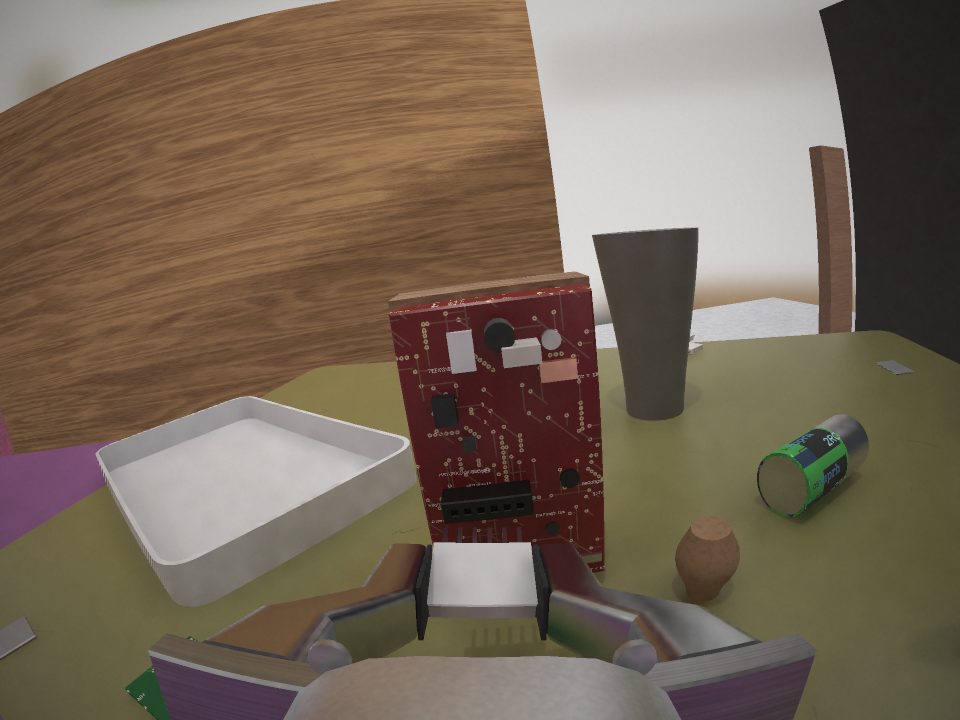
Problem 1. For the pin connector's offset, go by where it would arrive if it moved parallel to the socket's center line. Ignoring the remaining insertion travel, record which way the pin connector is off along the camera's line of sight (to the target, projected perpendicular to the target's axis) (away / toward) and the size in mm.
Toward, 1.7 mm
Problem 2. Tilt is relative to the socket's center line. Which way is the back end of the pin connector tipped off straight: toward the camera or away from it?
The back end is tipped away from the camera.
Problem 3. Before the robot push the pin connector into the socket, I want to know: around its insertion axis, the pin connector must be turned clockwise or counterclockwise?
Counterclockwise
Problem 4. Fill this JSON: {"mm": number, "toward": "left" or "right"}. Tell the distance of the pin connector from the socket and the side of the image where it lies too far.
{"mm": 1.4, "toward": "left"}
